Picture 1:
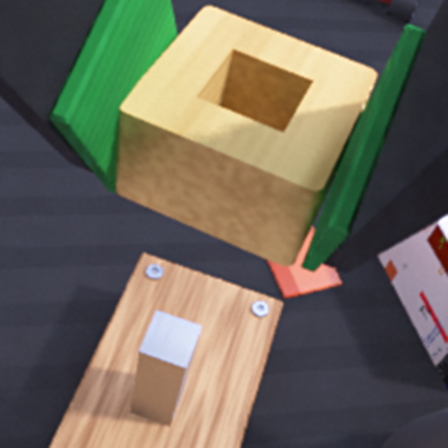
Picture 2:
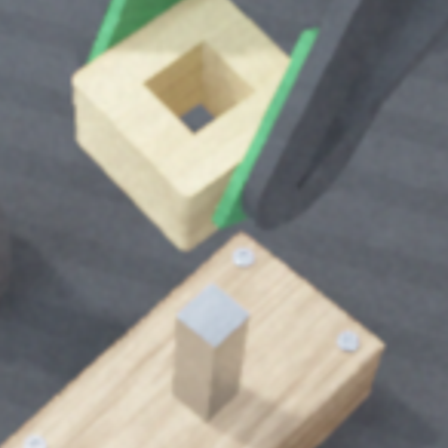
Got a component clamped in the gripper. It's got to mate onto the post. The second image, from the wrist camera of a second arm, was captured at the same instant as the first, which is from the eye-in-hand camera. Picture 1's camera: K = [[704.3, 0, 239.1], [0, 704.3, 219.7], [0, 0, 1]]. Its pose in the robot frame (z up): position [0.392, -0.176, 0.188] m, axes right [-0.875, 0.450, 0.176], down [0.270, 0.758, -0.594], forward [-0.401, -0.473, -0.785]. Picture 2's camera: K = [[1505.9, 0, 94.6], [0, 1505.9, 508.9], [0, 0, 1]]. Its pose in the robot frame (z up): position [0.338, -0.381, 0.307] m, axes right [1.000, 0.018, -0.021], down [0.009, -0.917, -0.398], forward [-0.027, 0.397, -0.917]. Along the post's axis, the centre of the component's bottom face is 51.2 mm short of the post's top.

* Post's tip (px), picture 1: (171, 338)
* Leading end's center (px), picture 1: (237, 170)
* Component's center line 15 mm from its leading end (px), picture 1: (255, 93)
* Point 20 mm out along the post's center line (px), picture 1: (182, 287)
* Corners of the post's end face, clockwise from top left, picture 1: (156, 310), (201, 326), (186, 367), (139, 351)
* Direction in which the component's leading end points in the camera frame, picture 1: [-0.16, 0.64, 0.75]
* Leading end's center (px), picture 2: (195, 148)
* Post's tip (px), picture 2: (213, 314)
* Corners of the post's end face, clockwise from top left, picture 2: (175, 315), (211, 282), (250, 313), (214, 347)
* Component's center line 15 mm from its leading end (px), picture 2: (198, 91)
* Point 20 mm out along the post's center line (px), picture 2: (218, 256)
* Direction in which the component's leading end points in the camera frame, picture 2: [0.03, 0.35, 0.94]
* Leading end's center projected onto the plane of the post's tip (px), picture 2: (184, 313)
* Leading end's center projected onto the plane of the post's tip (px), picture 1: (194, 330)
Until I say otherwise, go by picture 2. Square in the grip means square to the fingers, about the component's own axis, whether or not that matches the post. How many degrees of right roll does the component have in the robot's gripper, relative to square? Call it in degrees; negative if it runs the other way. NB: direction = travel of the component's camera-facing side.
-4
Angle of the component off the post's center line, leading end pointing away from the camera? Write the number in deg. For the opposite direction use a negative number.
3
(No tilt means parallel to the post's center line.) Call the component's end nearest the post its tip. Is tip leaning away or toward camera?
away
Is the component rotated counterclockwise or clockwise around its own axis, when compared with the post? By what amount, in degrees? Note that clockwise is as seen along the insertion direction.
Clockwise, 7 degrees
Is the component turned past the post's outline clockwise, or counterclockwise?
clockwise
